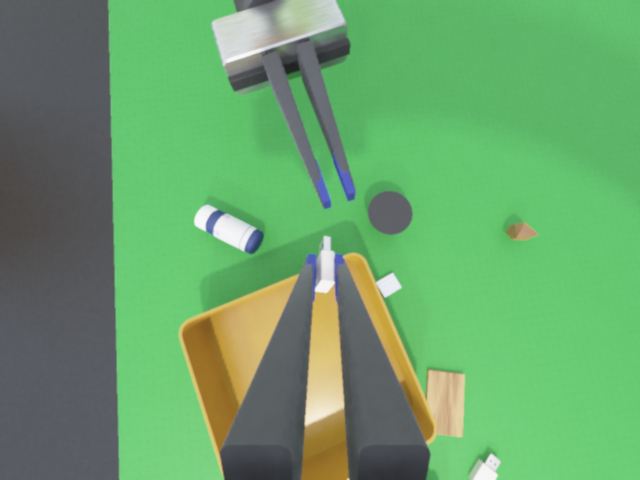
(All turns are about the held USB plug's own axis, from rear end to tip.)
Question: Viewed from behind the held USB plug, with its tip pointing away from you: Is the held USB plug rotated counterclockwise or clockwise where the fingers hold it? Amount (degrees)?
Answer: 16 deg clockwise
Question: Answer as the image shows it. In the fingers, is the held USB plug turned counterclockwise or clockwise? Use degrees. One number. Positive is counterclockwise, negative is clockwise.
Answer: -16
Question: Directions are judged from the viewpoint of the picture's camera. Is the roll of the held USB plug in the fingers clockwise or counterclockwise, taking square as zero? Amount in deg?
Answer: 16 deg clockwise
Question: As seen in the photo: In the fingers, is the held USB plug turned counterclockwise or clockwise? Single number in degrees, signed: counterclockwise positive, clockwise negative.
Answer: -16
